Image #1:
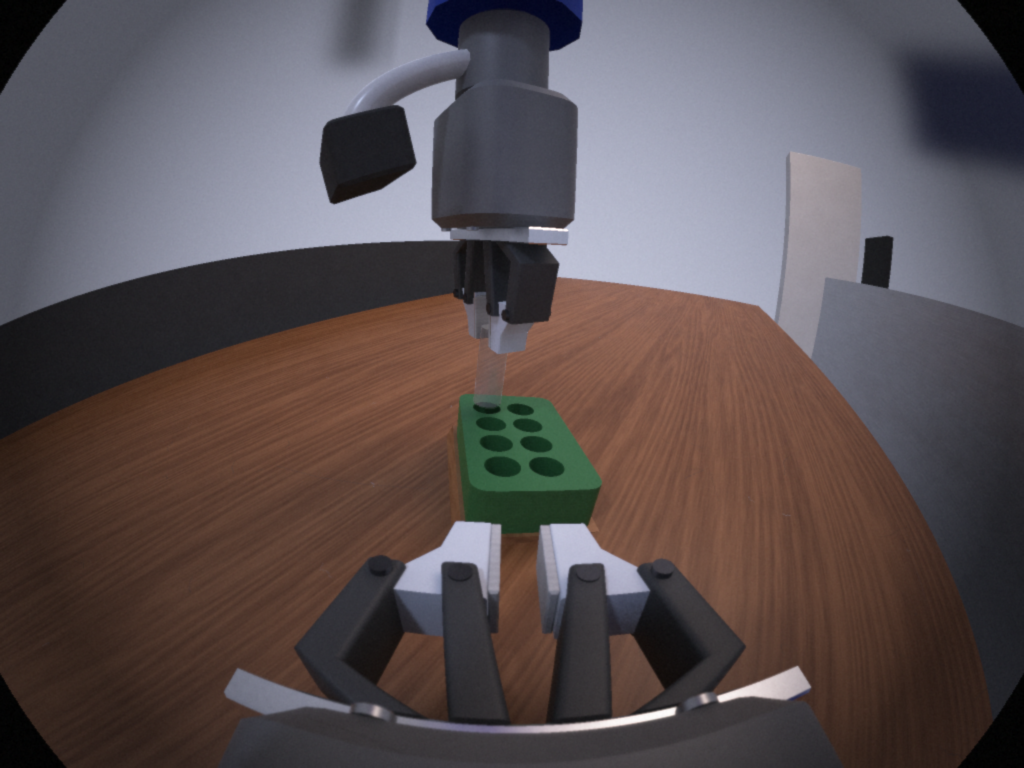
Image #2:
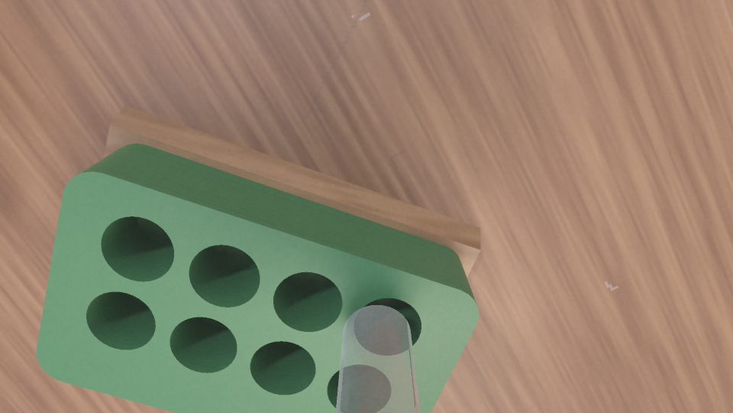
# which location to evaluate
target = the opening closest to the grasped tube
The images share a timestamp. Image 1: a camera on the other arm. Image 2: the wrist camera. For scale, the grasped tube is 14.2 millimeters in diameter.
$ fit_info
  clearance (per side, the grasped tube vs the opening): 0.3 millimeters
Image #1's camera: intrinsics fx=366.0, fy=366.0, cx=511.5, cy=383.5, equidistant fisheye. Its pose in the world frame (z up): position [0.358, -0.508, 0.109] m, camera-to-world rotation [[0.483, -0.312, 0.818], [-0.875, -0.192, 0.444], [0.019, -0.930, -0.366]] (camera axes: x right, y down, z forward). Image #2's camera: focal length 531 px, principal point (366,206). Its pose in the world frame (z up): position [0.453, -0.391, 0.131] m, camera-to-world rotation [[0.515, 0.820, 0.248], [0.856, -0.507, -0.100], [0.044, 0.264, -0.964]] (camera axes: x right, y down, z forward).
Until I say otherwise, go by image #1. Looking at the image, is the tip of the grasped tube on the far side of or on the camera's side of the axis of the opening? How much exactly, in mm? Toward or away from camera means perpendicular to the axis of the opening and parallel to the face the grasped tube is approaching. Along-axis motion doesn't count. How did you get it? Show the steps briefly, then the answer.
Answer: Image #1: leading end at (486,403), opening at (486,407)
Image #2: leading end at (376,331), opening at (387,327)
Let g be the gap along the axis, d the offset away from image #1's camera, and s the offset to the right in image #1
s ≈ -0.2 mm
In image #1 it looks 2.4 mm out along the axis: 0.91 g + 0.41 d = 2.4
In image #2 it looks -2.4 mm across the axis (right is positive): 0.83 d - 0.55 s = -2.4
Solving: g = 4.0 mm, d = -3.0 mm
=> 3.0 mm to the camera's side

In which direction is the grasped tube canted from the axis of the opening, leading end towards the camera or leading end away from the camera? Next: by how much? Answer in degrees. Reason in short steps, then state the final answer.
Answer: Leading end at (486,403)
20 mm back along its center line: (491,366)
If it were straight, that would be at (491,366)
The difference has a component of 0.2 px towards the camera
At about 0.62 px/mm, that's 0.2 / 0.62 = 0.3 mm
Its tail end leans asin(0.3 / 20) = 1° that way, so its leading end points away from the camera
=> 1° away
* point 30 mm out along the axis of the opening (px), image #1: (493,353)
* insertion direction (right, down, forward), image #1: [-0.13, 0.93, 0.34]
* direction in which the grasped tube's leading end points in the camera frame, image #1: [-0.13, 0.92, 0.36]
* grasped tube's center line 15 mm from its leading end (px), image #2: (377,378)
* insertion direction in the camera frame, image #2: [-0.01, -0.36, 0.93]
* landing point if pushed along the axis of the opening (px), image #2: (376,321)
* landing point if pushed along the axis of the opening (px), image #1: (486,410)
